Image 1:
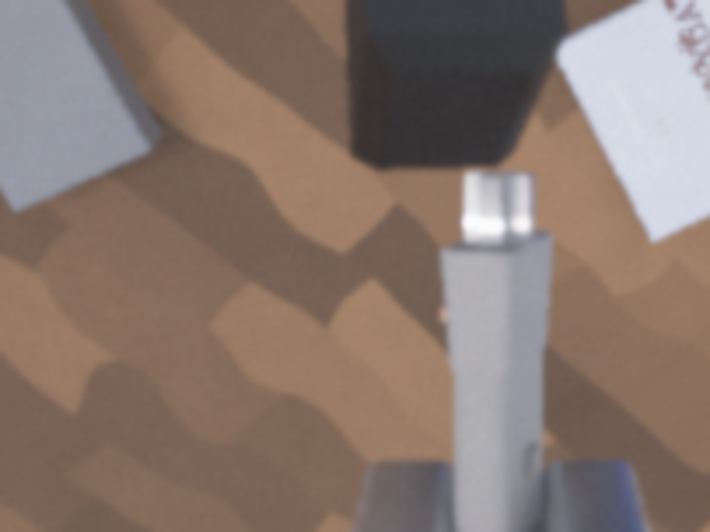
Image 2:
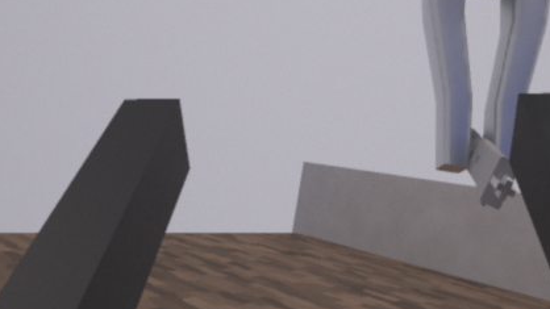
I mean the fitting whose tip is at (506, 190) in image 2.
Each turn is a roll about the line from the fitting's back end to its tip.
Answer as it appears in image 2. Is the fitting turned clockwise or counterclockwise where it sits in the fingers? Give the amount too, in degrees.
18° clockwise
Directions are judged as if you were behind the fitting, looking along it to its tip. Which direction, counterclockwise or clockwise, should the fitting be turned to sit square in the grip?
Clockwise
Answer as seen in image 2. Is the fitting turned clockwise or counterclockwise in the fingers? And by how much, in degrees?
18° clockwise
